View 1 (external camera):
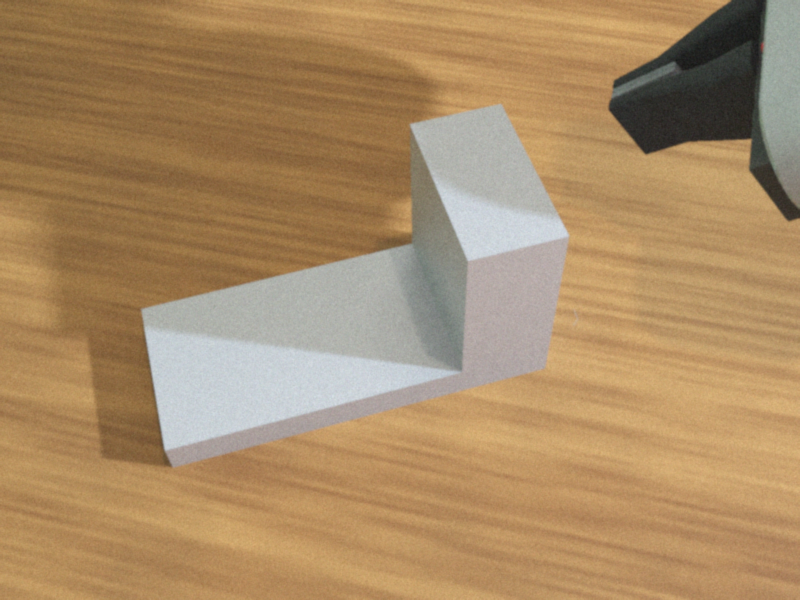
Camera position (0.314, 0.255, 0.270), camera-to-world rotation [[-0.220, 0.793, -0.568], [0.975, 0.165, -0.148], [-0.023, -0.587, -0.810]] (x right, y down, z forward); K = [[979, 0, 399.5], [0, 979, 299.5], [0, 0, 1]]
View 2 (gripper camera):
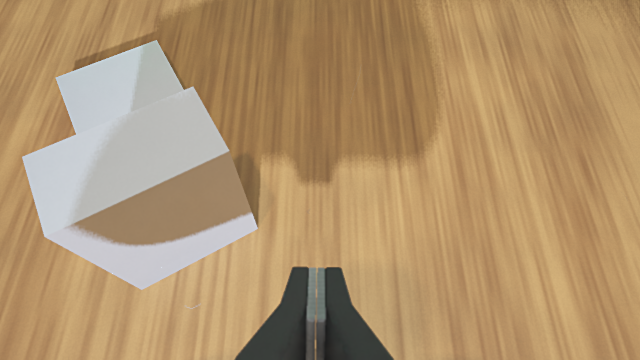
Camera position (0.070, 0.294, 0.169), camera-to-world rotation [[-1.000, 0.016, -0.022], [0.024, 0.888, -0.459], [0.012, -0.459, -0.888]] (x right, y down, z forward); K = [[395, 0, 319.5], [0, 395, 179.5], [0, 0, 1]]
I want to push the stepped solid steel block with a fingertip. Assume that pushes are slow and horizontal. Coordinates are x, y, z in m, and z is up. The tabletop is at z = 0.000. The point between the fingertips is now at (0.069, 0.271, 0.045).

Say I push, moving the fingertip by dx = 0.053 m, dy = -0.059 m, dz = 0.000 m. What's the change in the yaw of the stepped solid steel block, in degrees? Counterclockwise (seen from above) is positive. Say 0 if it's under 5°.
17
